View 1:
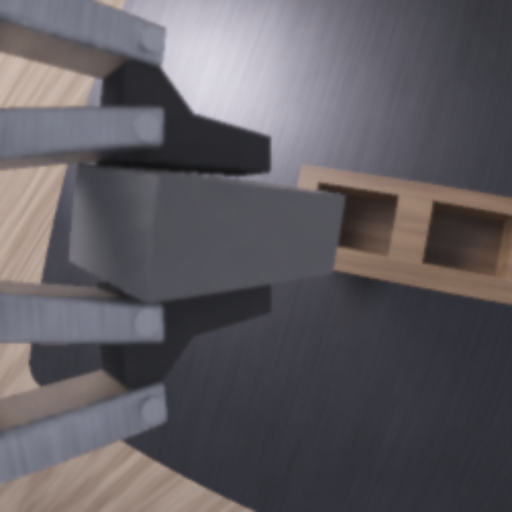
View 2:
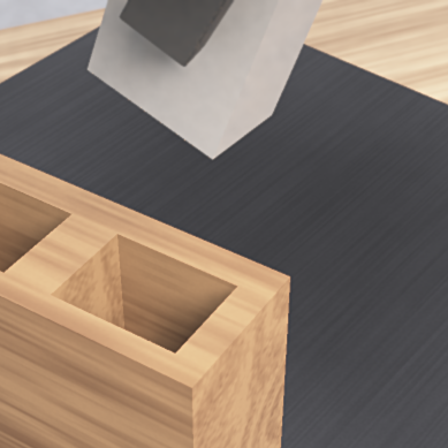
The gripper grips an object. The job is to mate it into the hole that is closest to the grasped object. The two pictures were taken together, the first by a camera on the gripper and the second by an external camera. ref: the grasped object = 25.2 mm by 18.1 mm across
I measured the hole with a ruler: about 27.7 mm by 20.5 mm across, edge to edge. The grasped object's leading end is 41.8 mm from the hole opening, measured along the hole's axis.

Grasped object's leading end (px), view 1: (295, 224)
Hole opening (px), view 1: (352, 218)
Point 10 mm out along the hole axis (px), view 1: (346, 216)
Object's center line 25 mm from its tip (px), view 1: (223, 225)
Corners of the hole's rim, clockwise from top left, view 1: (318, 181), (399, 194), (388, 257), (307, 241)
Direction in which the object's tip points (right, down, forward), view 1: [0.55, -0.01, 0.83]
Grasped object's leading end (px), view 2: (181, 94)
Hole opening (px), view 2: (144, 290)
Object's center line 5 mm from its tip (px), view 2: (190, 70)
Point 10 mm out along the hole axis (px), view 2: (142, 249)
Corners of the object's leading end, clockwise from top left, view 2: (86, 71), (152, 33), (271, 116), (212, 160)
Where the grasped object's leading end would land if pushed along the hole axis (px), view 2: (186, 283)
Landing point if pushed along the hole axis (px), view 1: (333, 232)

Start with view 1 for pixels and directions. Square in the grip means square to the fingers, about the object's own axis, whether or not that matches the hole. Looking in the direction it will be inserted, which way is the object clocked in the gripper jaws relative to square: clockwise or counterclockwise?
Clockwise

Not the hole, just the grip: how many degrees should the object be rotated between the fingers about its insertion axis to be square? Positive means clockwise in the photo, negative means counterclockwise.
-10°

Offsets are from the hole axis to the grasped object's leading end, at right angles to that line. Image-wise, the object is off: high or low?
Low

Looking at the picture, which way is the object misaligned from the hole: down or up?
Down

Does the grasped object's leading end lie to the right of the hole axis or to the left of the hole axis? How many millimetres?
6.3 mm left

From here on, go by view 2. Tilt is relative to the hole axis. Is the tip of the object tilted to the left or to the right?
The tip is tilted to the left.

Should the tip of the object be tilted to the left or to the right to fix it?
The tip should be tilted to the right.
